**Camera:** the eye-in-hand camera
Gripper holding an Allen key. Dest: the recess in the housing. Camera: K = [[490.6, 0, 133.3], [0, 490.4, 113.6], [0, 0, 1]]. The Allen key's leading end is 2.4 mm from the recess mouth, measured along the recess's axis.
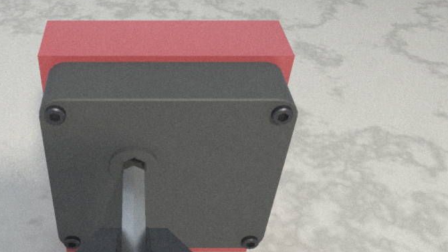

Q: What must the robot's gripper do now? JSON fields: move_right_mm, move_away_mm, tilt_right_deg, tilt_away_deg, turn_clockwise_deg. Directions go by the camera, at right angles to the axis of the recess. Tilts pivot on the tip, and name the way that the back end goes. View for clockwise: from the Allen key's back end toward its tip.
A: {"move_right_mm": 0.1, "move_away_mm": 0.0, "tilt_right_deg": 0, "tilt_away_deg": 0, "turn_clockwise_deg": 0}
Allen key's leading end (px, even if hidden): (133, 173)
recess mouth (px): (133, 167)
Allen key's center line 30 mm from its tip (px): (133, 248)
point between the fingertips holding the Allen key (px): (133, 238)
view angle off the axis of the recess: 46°
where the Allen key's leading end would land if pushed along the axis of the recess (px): (133, 167)
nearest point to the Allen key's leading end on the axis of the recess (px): (133, 173)
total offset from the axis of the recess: 0.1 mm
